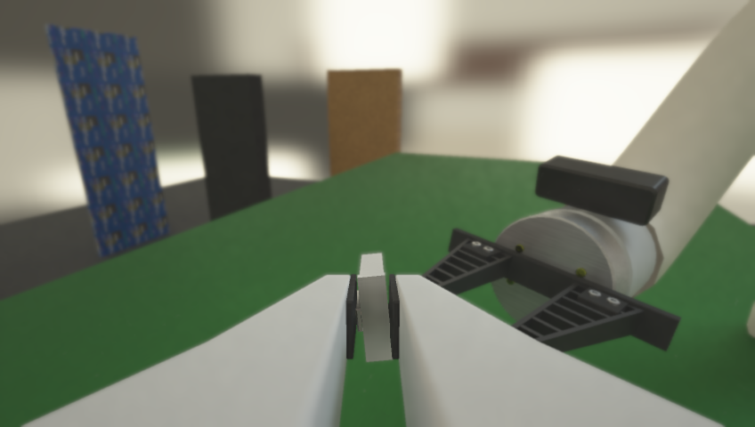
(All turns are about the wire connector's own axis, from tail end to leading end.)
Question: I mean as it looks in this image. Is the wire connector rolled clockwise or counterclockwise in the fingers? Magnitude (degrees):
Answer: Counterclockwise, 6 degrees
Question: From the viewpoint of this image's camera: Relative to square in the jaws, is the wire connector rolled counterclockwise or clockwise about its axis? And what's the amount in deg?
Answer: Counterclockwise, 6 degrees
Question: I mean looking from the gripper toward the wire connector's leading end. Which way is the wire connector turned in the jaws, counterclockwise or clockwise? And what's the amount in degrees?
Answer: Counterclockwise, 6 degrees
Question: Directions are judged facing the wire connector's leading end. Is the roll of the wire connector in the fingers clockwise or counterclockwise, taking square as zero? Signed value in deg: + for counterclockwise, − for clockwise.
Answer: -6
